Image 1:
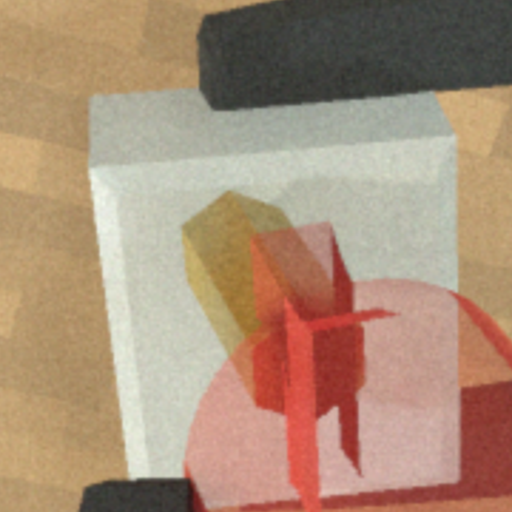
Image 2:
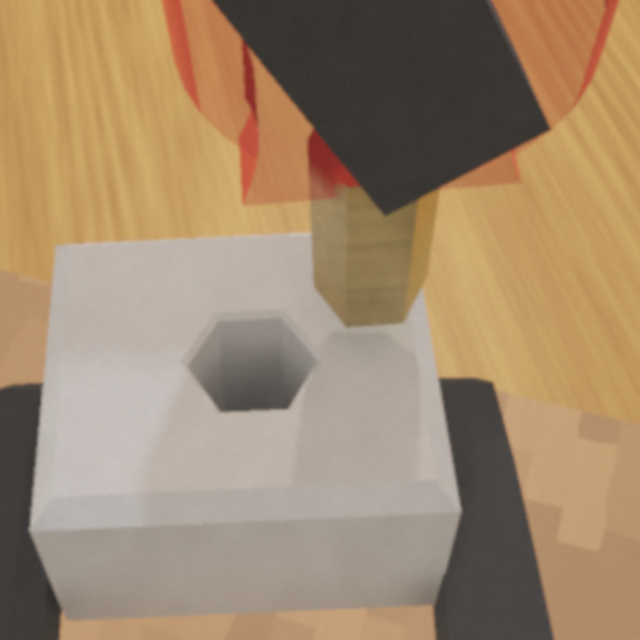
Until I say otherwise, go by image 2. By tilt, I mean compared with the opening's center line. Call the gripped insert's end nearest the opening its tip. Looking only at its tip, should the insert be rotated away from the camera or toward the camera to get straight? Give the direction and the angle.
Toward the camera, 11°
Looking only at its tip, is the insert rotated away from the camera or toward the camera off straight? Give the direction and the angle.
Away from the camera, 11°
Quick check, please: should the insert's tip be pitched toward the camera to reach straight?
Yes
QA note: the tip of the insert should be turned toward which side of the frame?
Left
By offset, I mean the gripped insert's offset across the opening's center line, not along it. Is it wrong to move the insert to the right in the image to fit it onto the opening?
Yes
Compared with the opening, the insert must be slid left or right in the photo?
Left
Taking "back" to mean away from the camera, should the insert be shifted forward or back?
forward
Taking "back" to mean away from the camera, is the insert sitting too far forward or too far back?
too far back
